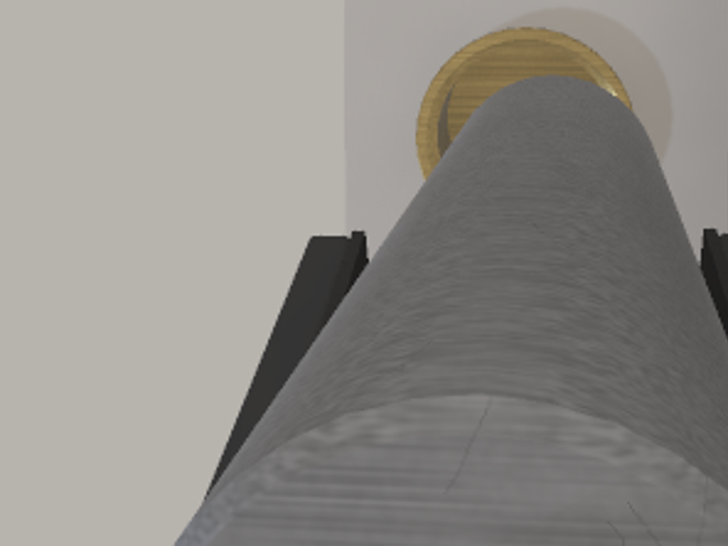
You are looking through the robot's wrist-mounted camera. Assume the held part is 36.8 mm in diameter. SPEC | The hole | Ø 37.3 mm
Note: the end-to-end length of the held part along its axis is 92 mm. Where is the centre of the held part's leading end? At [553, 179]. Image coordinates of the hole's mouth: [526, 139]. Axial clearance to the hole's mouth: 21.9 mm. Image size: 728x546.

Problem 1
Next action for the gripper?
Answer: Swing the held part's rear end 3° right, pivoting on its leading end. Shift the held part 5.4 mm left and 1.0 mm toward the camera. Then push it straight in.
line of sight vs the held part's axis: 17°
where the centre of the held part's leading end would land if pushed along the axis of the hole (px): [552, 144]
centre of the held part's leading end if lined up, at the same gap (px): [522, 173]
